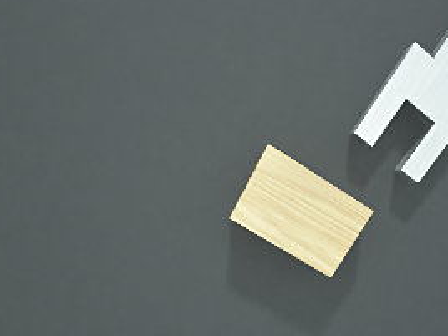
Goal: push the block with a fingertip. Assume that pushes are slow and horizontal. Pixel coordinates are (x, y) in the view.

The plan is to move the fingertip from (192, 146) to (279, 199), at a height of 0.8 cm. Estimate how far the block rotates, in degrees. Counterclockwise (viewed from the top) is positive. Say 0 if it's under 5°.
0
